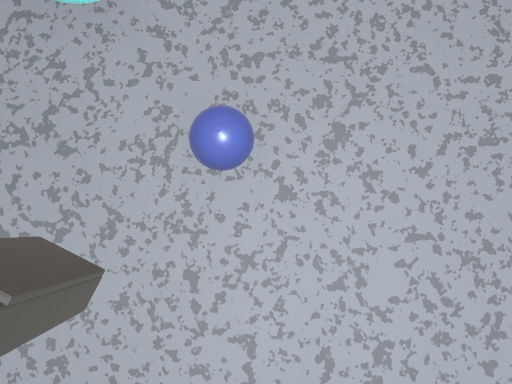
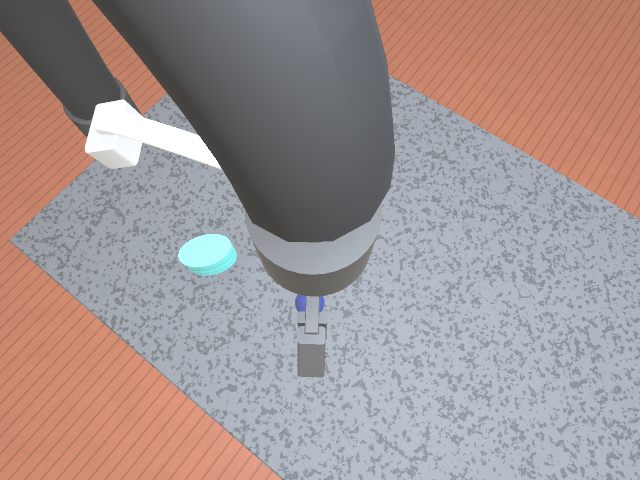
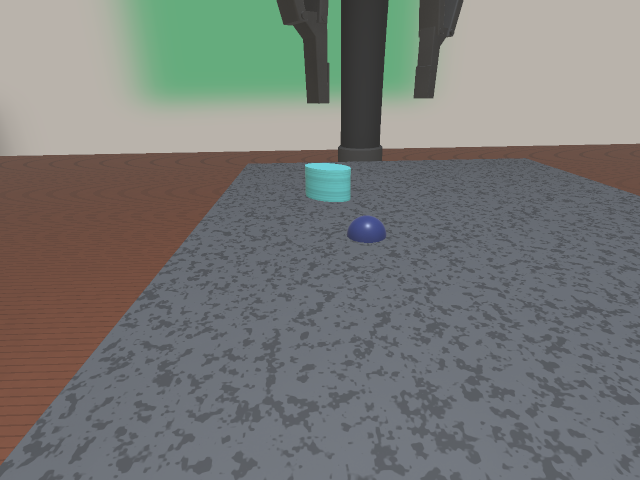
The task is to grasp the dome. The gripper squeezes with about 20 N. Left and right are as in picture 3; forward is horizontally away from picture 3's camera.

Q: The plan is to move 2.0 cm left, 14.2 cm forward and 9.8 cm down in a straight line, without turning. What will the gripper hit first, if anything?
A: Nothing
